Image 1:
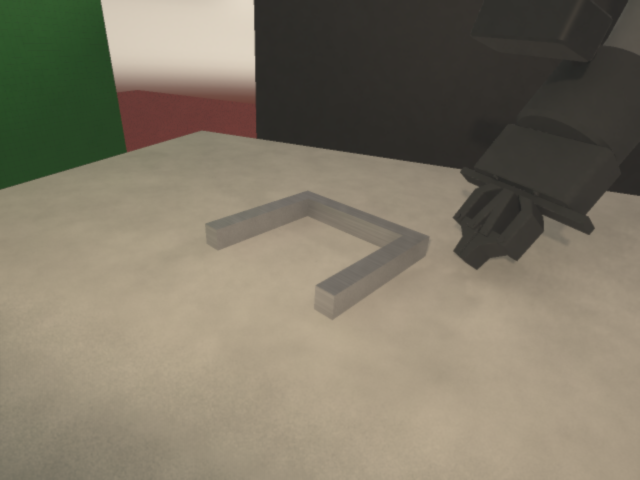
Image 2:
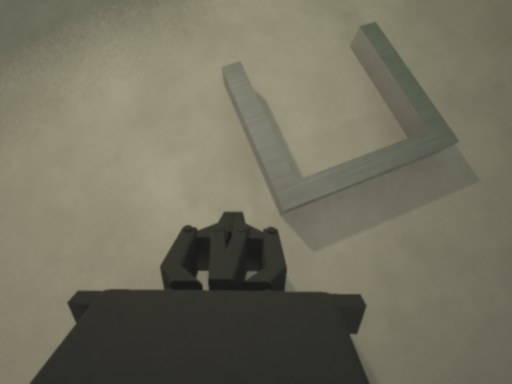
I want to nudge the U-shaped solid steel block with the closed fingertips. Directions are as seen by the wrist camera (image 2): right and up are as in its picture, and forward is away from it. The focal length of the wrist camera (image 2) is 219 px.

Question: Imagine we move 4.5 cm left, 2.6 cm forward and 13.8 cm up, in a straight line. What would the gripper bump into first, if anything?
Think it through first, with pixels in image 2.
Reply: Path of the gripper's tip: [233, 226] to [176, 34]
Height above the table: 1.1 cm to 2.1 cm
Nothing is in the way.
Answer: Nothing

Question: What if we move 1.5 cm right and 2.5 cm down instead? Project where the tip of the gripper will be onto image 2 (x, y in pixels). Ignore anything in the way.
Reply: [257, 267]

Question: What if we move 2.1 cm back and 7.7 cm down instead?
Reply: [229, 378]
